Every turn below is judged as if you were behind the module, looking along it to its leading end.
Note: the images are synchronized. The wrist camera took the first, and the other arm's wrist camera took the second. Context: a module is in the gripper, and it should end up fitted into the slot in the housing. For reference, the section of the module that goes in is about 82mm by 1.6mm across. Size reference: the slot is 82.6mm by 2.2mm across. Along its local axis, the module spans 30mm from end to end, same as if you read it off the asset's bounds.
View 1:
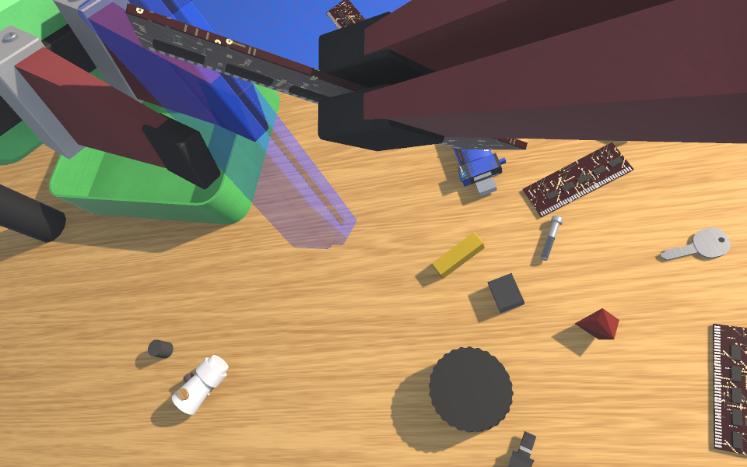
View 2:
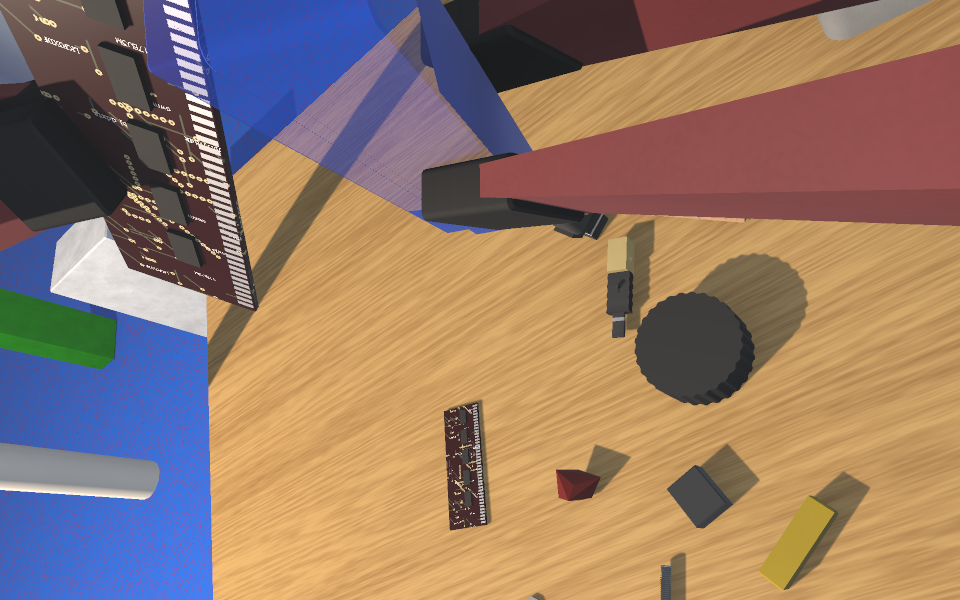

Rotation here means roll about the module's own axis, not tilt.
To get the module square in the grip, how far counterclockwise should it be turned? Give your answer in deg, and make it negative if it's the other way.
12

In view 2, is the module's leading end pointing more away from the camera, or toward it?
toward

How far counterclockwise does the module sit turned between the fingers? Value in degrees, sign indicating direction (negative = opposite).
-12
